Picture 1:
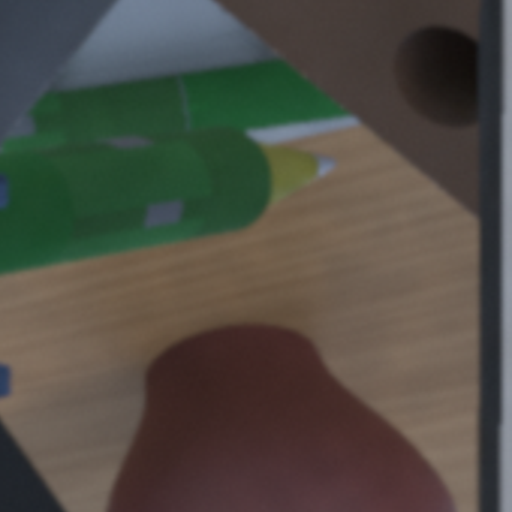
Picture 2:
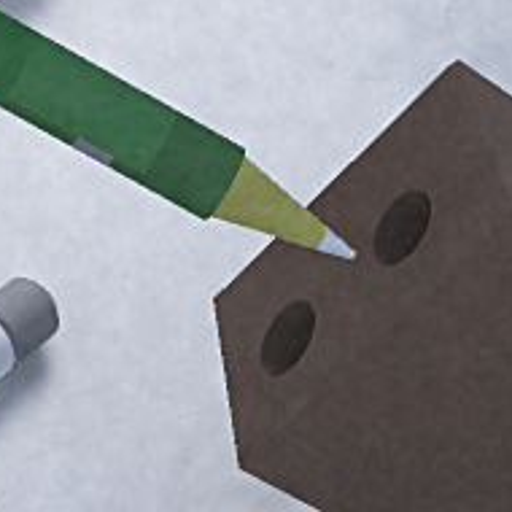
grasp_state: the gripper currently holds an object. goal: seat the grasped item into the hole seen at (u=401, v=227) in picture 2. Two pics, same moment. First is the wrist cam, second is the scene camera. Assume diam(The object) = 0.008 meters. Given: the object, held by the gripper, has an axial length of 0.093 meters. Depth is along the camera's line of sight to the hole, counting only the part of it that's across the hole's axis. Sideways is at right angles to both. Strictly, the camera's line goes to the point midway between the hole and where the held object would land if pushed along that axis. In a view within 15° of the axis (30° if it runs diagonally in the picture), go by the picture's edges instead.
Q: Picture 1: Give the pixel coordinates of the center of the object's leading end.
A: [331, 162]

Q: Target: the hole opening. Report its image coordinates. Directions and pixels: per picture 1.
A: [445, 77]

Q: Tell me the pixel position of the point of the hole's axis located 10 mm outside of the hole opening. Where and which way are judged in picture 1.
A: [376, 126]

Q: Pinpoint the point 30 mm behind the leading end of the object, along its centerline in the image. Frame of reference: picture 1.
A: [95, 199]

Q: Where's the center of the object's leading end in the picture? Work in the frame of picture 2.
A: [353, 256]

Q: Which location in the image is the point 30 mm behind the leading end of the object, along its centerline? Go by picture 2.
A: [86, 107]

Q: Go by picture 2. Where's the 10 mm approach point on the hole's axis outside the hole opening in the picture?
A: [330, 182]

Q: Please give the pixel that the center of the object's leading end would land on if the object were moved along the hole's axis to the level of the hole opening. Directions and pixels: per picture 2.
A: [405, 287]

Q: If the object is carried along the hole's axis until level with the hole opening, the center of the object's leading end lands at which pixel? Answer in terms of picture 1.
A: [379, 128]

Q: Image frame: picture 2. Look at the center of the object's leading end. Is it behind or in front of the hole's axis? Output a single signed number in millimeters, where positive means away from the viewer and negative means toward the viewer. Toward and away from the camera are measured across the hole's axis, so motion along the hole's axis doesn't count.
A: -6

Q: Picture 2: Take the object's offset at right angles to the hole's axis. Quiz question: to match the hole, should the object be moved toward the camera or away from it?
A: Away from it

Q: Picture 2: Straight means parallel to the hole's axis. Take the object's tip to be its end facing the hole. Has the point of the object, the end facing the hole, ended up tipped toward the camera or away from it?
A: Toward the camera

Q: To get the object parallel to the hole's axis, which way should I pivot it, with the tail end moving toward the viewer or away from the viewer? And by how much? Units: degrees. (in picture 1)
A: Away, 13 degrees
